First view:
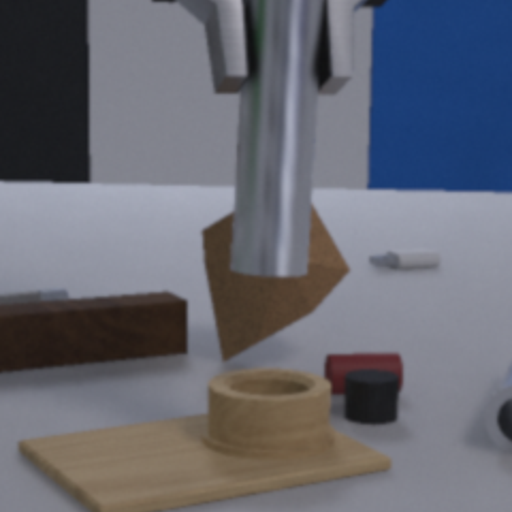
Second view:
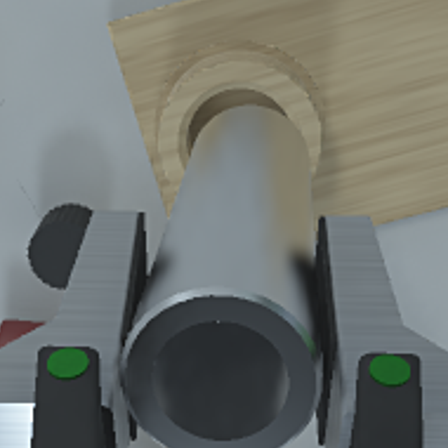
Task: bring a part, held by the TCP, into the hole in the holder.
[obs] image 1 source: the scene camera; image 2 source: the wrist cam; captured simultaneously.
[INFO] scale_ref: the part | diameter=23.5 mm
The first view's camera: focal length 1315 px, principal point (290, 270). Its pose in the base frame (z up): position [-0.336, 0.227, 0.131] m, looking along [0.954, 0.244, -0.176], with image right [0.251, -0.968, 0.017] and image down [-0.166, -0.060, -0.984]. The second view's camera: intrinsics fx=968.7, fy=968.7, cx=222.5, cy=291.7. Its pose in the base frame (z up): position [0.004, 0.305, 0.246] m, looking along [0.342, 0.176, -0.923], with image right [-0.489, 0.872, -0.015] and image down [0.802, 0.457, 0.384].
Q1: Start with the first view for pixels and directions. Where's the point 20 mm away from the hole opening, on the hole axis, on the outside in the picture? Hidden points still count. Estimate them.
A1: (270, 321)
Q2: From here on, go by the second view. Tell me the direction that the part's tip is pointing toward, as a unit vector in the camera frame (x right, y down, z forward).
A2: [0.07, -0.41, 0.91]
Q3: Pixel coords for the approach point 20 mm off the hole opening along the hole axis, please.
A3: (240, 166)
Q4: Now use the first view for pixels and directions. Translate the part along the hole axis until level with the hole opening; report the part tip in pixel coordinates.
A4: (267, 387)
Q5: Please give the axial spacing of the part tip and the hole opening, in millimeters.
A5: 36.9 mm
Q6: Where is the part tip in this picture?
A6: (268, 270)
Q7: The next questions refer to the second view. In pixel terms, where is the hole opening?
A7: (240, 144)
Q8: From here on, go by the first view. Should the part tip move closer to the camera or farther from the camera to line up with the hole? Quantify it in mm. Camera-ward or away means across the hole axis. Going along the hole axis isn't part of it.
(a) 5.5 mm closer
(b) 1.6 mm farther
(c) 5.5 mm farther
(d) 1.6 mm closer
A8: c
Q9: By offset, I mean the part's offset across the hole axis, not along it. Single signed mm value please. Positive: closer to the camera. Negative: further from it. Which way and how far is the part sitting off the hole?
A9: 5.5
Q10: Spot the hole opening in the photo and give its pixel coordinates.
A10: (269, 383)
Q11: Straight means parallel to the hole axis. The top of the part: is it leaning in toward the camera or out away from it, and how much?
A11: Out away from the camera, 2.1 degrees
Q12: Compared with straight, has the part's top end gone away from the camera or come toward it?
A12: Away
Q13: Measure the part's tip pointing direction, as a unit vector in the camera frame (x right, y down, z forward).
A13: [-0.06, 0.99, 0.14]
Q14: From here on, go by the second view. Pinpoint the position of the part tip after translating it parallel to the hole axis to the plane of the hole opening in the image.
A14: (248, 122)
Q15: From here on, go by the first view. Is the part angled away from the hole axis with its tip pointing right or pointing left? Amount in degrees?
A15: left, 2.4°
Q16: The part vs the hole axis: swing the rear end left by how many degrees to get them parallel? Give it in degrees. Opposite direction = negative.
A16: 2.4
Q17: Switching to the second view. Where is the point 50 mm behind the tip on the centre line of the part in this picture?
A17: (237, 259)
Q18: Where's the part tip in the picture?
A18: (250, 164)
